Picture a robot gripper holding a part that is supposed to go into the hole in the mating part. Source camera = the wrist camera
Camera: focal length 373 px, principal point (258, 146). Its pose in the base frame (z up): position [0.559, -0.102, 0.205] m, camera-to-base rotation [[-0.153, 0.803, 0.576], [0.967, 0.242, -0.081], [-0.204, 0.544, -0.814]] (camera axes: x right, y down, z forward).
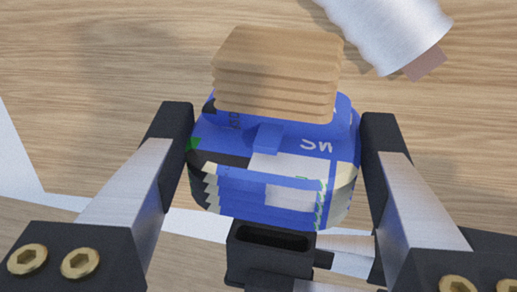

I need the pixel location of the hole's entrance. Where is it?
(272, 236)
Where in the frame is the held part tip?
(272, 217)
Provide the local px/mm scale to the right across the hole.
2.8
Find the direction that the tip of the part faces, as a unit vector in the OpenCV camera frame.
[-0.01, 0.76, 0.65]
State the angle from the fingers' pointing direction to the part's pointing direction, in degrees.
88
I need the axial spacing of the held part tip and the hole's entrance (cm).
1.31
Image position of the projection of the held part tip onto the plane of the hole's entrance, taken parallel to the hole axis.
(270, 242)
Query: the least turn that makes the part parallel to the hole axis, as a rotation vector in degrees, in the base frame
[0, -3, 0]
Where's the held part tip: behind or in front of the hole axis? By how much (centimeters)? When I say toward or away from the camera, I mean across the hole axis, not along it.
0.27 cm in front
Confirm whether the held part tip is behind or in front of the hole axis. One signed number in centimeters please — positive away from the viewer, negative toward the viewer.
-0.27
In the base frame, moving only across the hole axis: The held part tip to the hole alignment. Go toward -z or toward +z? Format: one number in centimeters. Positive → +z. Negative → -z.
-0.28
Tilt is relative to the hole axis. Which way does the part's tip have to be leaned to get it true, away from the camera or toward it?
Toward
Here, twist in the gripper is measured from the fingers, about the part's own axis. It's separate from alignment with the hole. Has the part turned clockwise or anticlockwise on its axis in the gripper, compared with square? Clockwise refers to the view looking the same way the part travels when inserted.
clockwise
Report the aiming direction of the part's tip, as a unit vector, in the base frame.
[0.99, 0.13, -0.11]
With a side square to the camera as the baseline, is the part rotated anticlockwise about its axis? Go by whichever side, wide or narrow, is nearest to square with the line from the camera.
no
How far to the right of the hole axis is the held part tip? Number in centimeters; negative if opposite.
-0.04
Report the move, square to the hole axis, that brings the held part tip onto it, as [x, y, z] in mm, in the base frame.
[-0.2, 0.0, -2.8]
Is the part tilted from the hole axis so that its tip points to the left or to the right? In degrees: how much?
1° right
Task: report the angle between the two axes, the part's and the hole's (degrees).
3
